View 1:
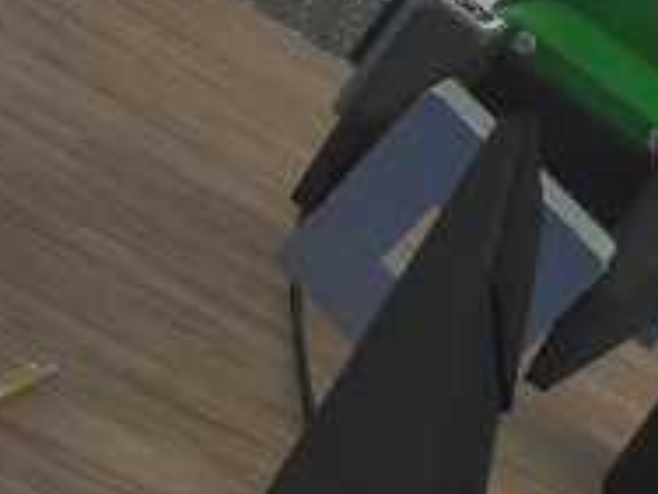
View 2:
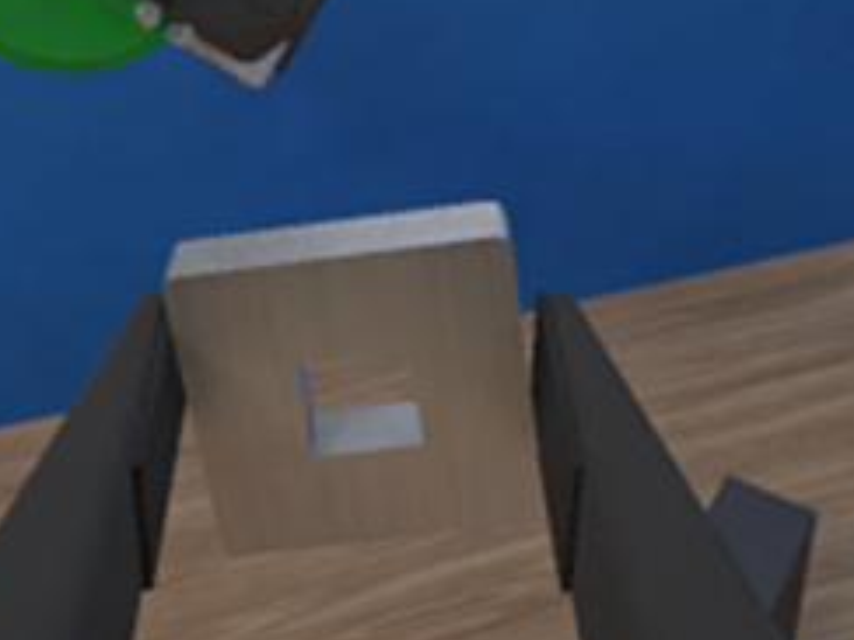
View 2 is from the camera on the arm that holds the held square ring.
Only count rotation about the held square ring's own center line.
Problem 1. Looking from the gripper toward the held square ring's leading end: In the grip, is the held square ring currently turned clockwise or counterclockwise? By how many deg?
Counterclockwise, 9°
